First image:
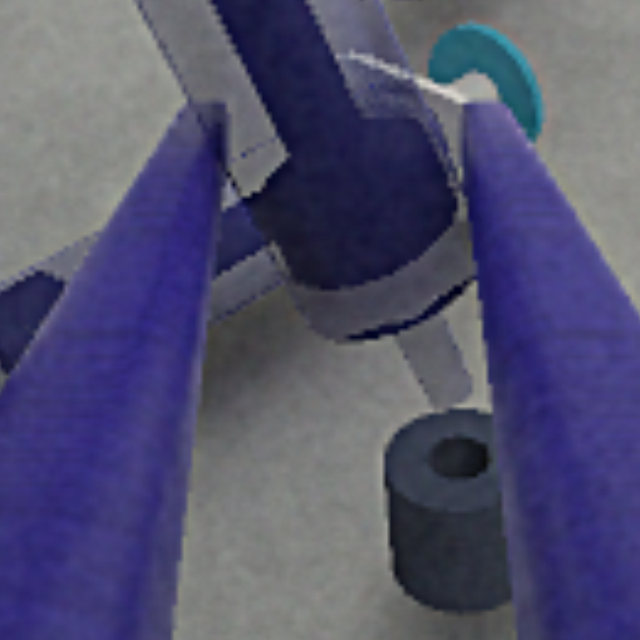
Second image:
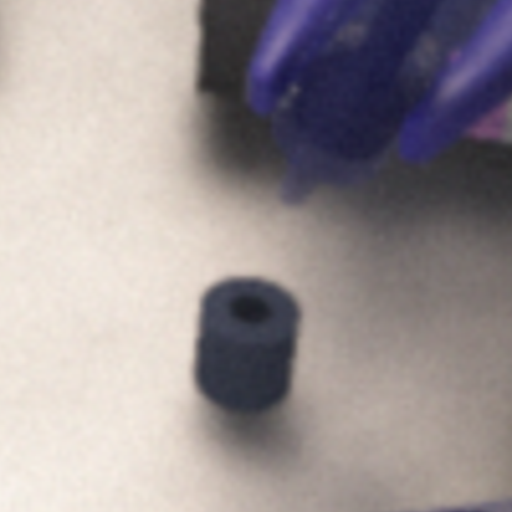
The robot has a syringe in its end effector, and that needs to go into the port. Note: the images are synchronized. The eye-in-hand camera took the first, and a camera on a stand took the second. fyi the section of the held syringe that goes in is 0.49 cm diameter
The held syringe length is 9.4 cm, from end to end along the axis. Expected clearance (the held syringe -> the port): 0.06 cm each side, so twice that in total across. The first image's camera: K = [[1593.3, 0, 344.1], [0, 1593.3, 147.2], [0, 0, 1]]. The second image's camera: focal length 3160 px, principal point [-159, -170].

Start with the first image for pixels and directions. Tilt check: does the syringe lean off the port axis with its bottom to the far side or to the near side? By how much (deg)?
Near side, 1°
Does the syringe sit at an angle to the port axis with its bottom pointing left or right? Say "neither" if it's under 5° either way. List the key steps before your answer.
Bottom at [451, 392]
30 mm back along its center line: [308, 101]
If it were straight, that would be at [434, 79]
The difference has a component of 127.1 px left
At about 13.23 px/mm, that's 127.1 / 13.23 = 9.6 mm
Its rear end leans asin(9.6 / 30) = 19° that way, so its bottom points right
So: Right
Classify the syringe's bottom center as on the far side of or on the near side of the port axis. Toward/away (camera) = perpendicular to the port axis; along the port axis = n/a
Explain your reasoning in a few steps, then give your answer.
The first image: bottom at [451, 392], port at [458, 457]
The second image: bottom at [291, 196], port at [250, 309]
Let g be the gap along the axis, d the offset away from the first image's camera, and s the offset to the right in the first image
s ≈ -0.4 mm
In the first image it looks 5.4 mm out along the axis: 0.75 g + 0.66 d = 5.4
In the second image it looks 16.3 mm out along the axis: 0.75 g - 0.6 d + 0.25 s = 16.3
Solving: g = 14.9 mm, d = -8.7 mm
So: Near side
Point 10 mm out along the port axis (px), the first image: [454, 373]
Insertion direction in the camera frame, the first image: [0.08, 0.86, 0.50]
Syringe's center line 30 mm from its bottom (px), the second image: [376, 60]
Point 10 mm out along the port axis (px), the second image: [257, 255]
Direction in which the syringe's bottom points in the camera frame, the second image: [-0.28, 0.69, 0.67]
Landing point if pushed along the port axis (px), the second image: [280, 277]
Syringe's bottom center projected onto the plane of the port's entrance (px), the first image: [458, 522]
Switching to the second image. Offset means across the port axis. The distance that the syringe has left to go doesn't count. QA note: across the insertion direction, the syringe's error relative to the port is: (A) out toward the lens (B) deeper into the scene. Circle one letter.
B
